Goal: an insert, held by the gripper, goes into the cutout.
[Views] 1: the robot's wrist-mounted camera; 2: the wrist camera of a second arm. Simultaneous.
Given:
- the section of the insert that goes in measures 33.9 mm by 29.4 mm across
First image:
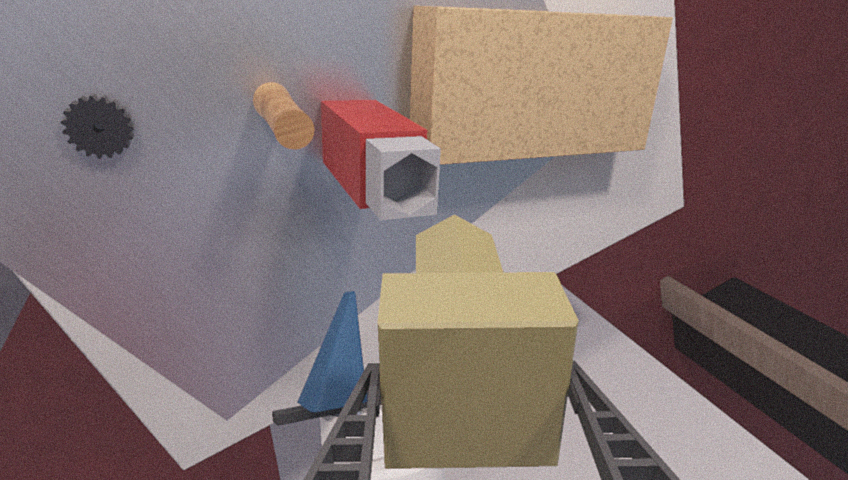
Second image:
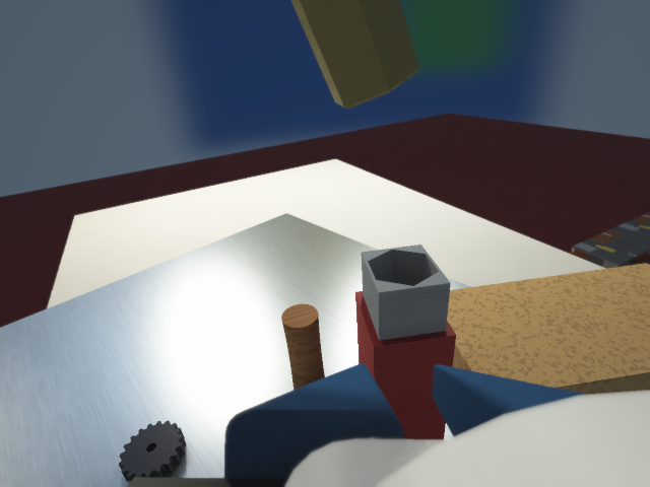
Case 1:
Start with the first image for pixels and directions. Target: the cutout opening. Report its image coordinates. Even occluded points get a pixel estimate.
(410, 184)

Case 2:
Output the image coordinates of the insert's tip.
(453, 253)

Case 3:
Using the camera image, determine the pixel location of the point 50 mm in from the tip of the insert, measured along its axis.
(463, 325)

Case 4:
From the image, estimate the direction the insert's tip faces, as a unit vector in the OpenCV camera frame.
[-0.02, -0.43, 0.90]

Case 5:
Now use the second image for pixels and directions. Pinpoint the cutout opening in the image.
(401, 266)

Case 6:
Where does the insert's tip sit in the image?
(375, 89)

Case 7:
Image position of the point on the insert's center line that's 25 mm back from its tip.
(349, 17)

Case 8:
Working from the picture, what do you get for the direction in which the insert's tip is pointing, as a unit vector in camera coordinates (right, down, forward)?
[0.43, 0.77, 0.48]

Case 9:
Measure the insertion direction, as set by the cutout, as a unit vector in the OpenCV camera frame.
[0.08, 0.88, 0.47]

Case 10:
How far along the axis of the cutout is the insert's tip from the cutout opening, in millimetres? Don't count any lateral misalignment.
80 mm

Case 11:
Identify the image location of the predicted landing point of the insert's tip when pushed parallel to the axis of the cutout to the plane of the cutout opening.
(378, 271)

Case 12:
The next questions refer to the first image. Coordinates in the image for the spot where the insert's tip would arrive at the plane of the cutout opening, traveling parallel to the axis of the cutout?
(388, 189)

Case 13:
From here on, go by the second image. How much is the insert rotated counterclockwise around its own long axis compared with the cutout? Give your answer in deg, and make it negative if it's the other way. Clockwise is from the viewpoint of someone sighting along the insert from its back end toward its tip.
3

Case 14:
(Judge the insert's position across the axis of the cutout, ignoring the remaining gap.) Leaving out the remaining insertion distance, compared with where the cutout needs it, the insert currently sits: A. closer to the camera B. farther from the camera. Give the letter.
A

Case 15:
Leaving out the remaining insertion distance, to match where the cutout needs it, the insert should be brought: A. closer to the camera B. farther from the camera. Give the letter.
B

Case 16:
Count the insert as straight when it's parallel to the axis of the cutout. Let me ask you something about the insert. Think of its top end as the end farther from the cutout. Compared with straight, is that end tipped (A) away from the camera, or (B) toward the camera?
B

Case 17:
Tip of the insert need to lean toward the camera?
Yes

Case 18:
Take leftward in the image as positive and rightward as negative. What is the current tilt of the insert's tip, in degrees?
-20°

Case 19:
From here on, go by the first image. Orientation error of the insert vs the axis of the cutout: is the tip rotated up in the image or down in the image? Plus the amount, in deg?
0 degrees

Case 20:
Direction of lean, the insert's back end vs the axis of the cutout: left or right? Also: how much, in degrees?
Left, 21 degrees

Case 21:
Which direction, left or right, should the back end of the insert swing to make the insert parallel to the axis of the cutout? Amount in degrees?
Right, 21 degrees
